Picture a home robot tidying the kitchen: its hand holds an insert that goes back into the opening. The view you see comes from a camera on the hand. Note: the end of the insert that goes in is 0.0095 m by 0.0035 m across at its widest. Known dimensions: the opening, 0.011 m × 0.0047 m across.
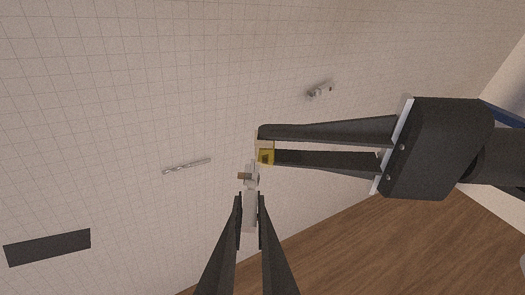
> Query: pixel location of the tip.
(252, 161)
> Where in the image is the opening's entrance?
(265, 159)
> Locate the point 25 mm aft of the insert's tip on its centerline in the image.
(250, 188)
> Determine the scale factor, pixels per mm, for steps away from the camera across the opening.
0.9
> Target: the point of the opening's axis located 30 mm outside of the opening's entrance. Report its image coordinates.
(266, 186)
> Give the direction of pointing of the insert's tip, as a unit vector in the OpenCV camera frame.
[0.03, -0.79, 0.61]
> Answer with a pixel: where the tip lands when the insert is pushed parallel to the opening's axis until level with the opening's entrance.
(252, 160)
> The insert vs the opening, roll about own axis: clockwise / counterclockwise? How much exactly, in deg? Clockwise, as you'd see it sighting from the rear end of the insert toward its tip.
Can't tell exactly from this view: somewhere between 27.0 degrees clockwise and 1.0 degrees counterclockwise. A closer look or another angle would help.
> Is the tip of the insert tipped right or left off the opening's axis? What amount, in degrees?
3.3 degrees right
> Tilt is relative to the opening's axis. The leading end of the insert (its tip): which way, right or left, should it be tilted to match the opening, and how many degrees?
Left, 3.3°
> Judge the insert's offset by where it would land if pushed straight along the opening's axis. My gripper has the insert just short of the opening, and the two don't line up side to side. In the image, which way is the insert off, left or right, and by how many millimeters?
Left, 10 mm
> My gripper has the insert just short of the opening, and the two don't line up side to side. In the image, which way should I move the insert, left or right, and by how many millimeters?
Right, 10 mm
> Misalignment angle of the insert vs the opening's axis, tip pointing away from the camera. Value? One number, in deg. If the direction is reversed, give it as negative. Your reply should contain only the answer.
-12.6
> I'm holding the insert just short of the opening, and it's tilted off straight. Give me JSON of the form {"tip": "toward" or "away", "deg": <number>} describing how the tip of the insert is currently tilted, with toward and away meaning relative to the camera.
{"tip": "toward", "deg": 12.6}
